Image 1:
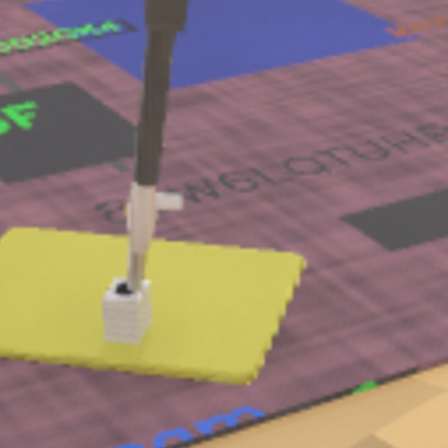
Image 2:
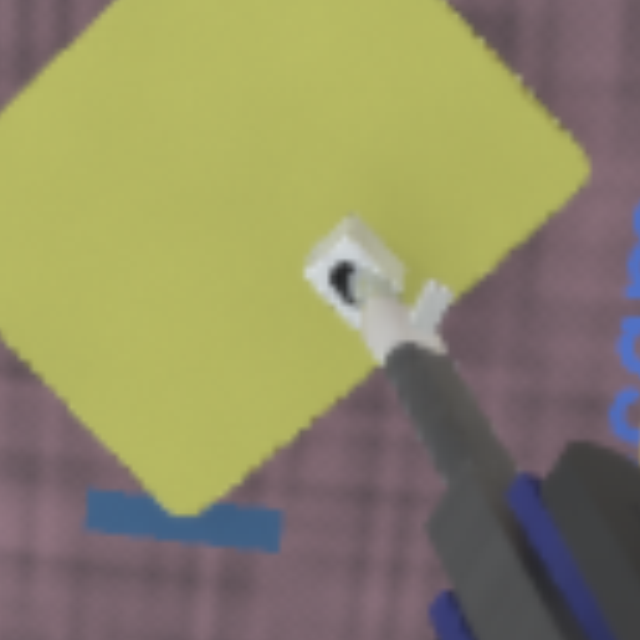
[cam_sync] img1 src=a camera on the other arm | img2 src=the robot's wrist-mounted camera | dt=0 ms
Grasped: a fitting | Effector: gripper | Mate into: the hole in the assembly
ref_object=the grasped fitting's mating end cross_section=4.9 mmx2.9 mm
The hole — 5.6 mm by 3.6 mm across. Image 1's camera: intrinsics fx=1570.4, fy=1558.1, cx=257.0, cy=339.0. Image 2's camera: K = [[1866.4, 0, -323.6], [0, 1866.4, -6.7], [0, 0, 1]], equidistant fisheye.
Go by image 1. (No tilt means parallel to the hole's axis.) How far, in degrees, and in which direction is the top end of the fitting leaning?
7° to the right
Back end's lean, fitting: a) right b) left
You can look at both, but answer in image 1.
a
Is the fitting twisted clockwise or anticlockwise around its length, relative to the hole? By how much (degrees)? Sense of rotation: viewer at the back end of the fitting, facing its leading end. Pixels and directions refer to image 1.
Unclear from this view: probably between 2° clockwise and 30° anticlockwise. I'd look again from closer, or from another side.
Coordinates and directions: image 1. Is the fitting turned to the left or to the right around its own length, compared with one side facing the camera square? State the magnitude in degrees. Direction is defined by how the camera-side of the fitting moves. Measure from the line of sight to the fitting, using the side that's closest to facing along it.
Unclear from this view: probably between 42° left and 17° right. A closer look or another angle would help.
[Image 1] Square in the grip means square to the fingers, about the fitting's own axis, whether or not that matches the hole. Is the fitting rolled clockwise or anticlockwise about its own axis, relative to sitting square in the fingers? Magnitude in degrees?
Unclear from this view: somewhere between 20° clockwise and 11° anticlockwise. I'd look again from closer, or from another side.
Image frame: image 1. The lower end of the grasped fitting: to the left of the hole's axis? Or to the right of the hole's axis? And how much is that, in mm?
right, 1 mm
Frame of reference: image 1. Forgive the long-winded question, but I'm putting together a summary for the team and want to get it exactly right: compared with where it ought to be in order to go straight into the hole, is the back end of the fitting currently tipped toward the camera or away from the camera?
Toward
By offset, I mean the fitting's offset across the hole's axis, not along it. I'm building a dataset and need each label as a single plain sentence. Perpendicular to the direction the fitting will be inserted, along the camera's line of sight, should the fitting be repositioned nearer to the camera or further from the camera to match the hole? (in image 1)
It should be repositioned further from the camera.
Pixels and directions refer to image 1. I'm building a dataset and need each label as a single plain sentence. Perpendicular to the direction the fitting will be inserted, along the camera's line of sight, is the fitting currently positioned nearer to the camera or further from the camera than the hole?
It is positioned nearer to the camera.
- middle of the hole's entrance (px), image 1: x=126, y=288
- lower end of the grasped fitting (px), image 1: x=134, y=284
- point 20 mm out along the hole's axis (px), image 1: x=120, y=184
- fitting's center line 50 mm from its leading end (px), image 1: x=160, y=36
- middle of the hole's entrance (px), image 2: x=352, y=285
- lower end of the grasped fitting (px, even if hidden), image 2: x=369, y=283
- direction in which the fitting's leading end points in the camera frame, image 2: [0.16, -0.17, 0.97]
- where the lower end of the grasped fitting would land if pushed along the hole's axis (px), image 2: x=370, y=279
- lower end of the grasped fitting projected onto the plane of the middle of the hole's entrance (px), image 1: x=134, y=291
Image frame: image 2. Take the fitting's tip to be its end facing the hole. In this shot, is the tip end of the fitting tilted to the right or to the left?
It's tilted to the left.
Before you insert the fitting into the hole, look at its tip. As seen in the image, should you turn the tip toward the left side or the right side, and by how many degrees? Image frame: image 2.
The right side, 14 degrees
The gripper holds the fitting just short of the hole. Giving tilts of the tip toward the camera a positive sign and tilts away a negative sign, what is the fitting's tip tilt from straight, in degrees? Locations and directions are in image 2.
-2°
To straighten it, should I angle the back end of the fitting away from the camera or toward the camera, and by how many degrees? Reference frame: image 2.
Away from the camera, 2 degrees
